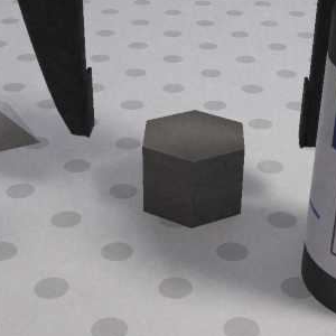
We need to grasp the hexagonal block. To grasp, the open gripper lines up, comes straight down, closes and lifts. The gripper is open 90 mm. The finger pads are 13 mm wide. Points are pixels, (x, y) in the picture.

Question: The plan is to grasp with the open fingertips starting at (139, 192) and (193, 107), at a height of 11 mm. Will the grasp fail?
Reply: Yes
